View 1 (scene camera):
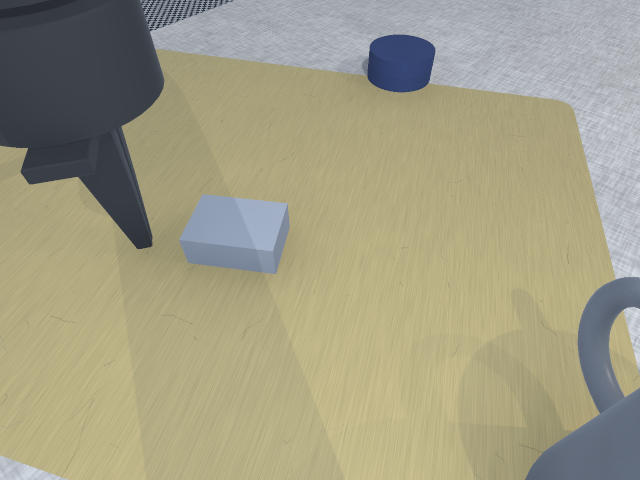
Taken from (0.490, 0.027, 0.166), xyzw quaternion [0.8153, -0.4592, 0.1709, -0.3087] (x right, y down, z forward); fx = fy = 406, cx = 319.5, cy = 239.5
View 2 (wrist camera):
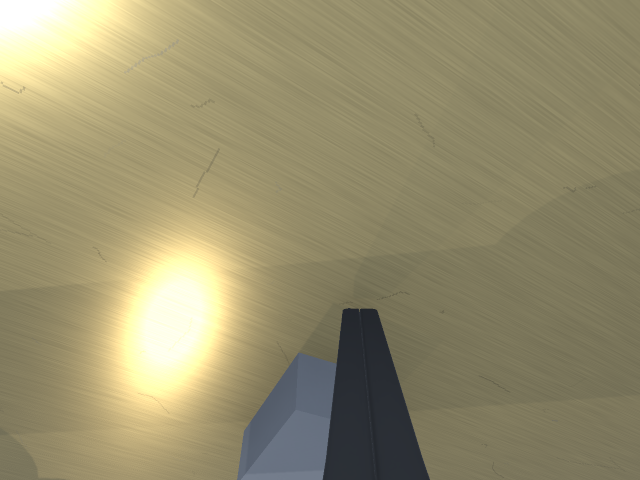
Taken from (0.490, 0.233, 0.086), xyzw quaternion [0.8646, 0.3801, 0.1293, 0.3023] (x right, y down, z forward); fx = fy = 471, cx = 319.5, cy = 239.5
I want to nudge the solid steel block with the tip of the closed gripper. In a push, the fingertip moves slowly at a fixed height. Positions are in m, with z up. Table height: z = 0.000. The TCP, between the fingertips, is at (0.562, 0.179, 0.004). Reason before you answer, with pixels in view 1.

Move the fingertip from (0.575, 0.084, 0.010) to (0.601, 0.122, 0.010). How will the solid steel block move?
Center of mass: (238, 232)
Path: (311, 297) to (275, 229)
Looking along the push, its line passes 0.018 m right of the center of mass.
Pushing on the right turns it counterclockwise.
Answer: It slides, and turns counterclockwise by about 20° (seen from above).
